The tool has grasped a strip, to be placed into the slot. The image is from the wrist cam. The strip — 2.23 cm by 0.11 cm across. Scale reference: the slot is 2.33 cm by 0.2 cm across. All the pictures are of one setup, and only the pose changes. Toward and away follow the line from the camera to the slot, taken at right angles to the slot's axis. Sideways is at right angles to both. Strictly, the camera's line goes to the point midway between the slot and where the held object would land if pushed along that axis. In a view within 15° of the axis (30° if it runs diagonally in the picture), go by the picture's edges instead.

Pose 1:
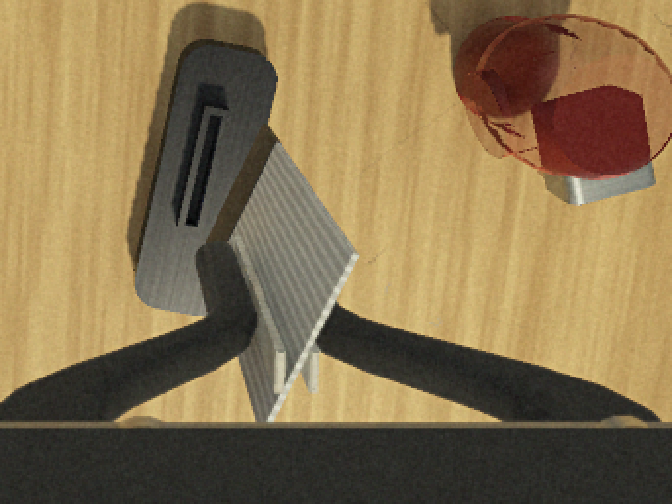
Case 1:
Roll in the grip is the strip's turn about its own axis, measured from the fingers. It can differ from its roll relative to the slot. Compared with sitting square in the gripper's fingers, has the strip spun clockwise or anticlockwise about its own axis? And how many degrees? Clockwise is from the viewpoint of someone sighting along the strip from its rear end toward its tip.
clockwise, 23 deg
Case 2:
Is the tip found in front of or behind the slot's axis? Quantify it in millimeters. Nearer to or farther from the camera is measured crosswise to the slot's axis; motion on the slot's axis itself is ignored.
in front, 6.7 mm
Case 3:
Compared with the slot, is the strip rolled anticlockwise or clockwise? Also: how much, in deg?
clockwise, 12 deg
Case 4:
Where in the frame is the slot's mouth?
(203, 171)
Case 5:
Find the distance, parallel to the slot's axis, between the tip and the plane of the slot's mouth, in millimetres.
28.9 mm

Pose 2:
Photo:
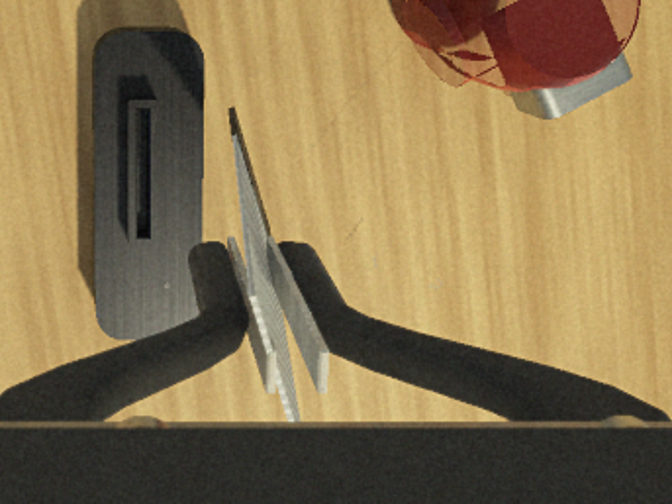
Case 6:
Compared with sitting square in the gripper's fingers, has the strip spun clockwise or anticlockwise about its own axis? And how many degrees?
anticlockwise, 18 deg
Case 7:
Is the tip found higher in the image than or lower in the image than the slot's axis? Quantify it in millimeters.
higher, 4.3 mm
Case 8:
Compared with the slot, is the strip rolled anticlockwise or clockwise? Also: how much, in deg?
anticlockwise, 18 deg
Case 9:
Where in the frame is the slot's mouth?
(143, 174)
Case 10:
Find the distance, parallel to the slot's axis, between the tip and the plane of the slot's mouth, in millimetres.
12.6 mm

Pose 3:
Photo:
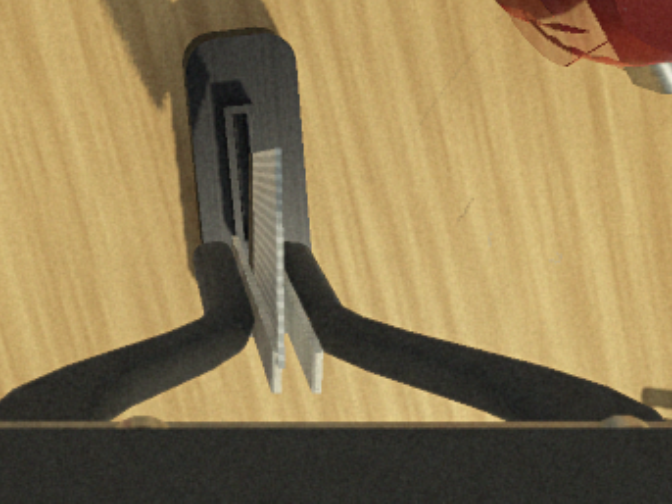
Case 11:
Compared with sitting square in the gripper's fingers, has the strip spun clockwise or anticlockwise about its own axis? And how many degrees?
clockwise, 1 deg
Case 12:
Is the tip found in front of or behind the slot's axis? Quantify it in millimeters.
behind, 2.8 mm
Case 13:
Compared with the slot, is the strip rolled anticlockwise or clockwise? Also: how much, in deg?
clockwise, 7 deg
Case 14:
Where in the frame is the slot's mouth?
(245, 178)
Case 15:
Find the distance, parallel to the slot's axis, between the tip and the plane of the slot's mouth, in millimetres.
11.6 mm
